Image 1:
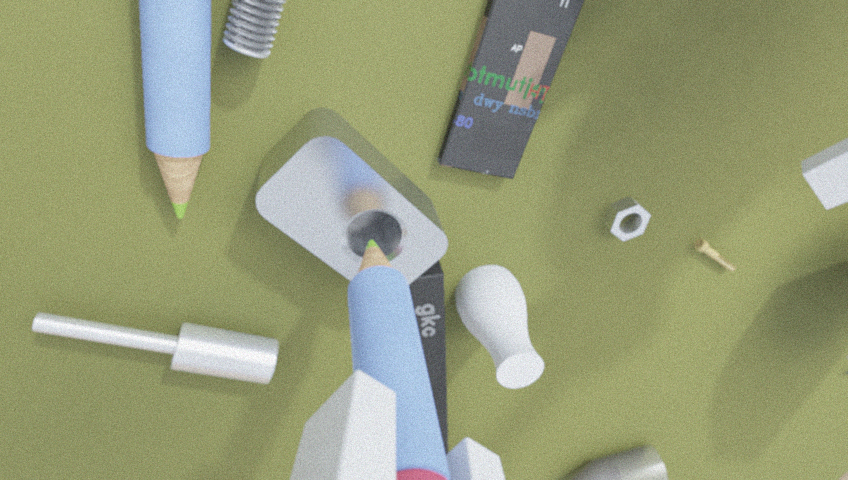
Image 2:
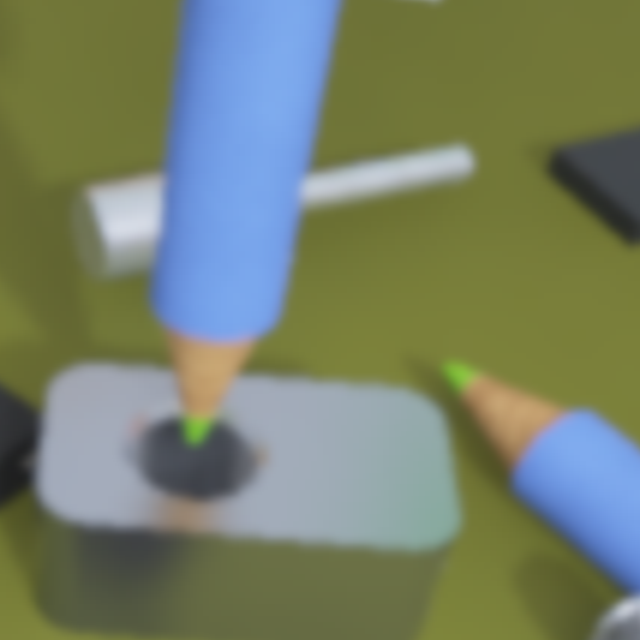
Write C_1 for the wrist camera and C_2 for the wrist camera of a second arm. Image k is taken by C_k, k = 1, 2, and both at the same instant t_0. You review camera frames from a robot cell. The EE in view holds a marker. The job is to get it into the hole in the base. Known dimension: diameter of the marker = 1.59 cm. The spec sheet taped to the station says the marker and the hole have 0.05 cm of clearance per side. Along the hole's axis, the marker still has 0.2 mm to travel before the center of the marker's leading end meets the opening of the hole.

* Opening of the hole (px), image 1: [374, 238]
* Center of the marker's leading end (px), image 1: [371, 242]
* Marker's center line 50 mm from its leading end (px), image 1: [389, 365]
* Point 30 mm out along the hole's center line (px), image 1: [387, 302]
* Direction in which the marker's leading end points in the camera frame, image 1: [-0.16, -0.54, 0.82]
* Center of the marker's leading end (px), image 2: [193, 439]
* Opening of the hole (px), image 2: [195, 448]
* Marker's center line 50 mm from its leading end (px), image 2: [245, 100]
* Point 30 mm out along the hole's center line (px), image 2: [222, 265]
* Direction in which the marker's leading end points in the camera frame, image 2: [-0.04, 0.71, 0.71]
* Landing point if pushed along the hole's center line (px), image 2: [193, 440]
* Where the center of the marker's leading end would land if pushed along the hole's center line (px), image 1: [371, 242]
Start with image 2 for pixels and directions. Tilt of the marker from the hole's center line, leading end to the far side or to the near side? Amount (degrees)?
Near side, 1°
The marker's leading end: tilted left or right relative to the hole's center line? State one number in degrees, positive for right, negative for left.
0
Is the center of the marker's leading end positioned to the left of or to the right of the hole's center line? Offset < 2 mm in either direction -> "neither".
neither
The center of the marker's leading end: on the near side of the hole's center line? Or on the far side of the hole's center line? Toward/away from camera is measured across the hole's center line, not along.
Far side
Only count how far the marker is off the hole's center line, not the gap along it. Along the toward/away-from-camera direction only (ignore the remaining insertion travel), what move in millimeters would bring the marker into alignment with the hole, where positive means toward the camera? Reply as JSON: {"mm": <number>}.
{"mm": 2}
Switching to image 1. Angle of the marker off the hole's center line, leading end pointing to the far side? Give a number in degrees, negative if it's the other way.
0
